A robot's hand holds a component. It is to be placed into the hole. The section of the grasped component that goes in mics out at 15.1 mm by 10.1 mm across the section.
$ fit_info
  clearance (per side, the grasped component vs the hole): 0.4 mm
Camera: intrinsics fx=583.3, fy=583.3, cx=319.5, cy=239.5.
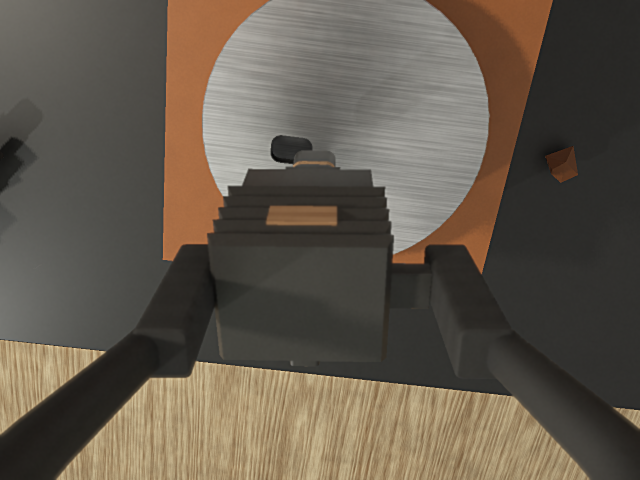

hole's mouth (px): (291, 150)
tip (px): (315, 162)
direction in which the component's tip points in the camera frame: [0.03, -0.47, 0.88]
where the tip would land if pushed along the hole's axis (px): (315, 153)
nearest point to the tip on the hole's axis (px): (289, 159)
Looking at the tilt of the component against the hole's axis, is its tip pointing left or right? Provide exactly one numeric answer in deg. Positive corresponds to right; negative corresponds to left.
1
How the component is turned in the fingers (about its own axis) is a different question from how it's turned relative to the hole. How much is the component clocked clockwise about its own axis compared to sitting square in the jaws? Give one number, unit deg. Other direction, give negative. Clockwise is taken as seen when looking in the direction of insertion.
0
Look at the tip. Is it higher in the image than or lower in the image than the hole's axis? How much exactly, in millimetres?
lower, 1.3 mm
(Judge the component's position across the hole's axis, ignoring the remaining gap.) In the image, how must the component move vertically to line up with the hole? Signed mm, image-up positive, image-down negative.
+1.3 mm
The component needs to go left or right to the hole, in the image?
Left
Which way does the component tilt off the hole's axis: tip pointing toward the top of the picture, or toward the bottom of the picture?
up
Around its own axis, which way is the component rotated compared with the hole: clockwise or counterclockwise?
counterclockwise
